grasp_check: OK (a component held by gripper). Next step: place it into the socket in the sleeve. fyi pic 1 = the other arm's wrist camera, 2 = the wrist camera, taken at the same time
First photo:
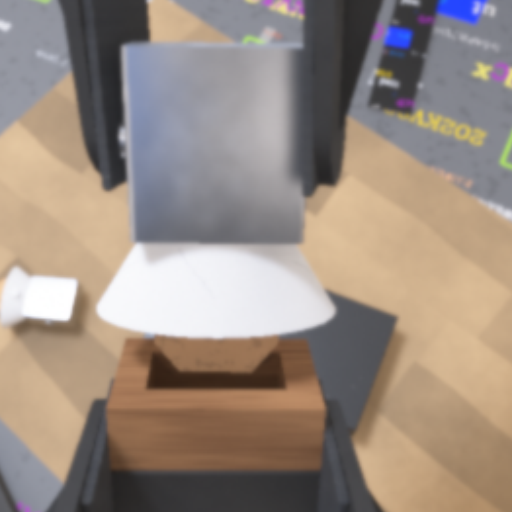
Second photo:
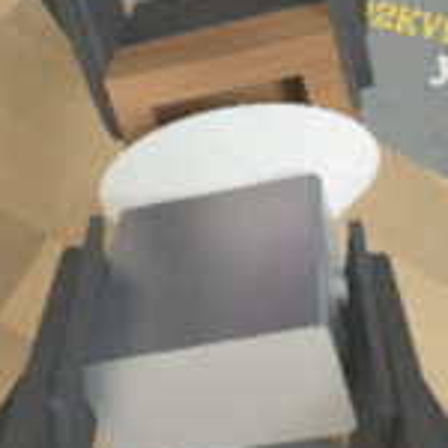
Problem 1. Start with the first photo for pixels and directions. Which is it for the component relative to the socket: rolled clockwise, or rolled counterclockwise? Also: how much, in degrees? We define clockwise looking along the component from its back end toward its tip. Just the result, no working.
0.0°

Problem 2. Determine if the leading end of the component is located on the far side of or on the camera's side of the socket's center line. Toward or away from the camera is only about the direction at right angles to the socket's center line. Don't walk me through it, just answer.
far side

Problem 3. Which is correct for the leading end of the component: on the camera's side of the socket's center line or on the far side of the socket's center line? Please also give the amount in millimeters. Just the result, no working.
2.1 mm to the far side

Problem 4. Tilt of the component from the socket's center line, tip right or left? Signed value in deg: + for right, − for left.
-0.1

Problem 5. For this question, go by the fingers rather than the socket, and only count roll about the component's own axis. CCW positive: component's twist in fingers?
+16.2°

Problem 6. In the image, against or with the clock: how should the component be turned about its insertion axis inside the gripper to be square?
with the clock
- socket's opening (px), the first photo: (216,370)
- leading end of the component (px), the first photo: (216,363)
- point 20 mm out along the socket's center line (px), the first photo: (216,262)
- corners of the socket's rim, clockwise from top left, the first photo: (152,352), (280,352), (286,390), (145,389)
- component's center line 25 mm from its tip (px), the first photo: (217,227)
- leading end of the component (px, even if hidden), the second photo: (240,139)
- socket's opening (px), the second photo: (236,126)
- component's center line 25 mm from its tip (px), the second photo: (231,238)
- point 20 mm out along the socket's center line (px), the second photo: (228,201)
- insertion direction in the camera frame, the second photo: [0.07, -0.43, 0.90]
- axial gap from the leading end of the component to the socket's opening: 0.2 mm
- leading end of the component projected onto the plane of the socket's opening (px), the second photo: (240,138)
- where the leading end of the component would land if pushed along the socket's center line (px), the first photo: (216,364)
